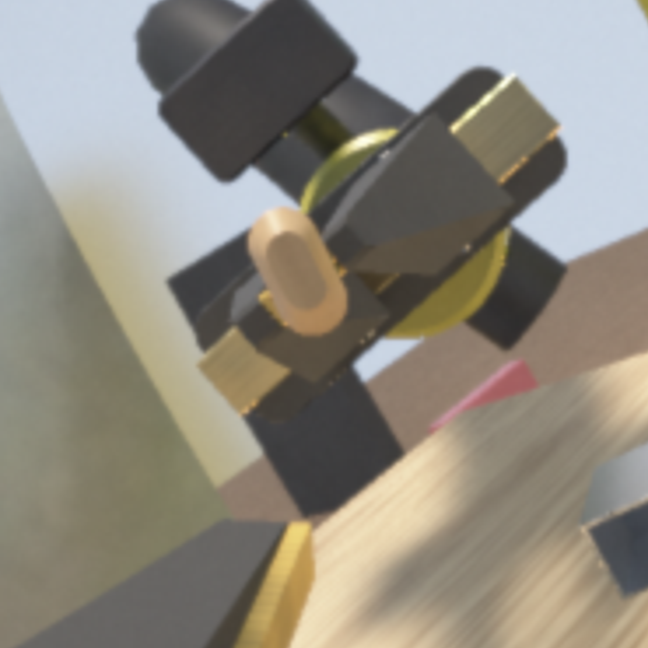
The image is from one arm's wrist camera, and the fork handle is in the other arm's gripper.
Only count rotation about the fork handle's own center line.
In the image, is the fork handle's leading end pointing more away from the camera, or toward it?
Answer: Toward

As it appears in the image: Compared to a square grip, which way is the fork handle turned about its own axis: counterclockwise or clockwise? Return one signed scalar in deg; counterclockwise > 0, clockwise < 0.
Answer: -16

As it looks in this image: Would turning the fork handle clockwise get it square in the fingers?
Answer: No

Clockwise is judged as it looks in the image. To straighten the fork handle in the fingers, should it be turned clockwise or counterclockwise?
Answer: Counterclockwise

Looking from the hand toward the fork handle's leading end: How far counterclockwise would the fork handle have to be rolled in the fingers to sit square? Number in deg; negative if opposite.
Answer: -16
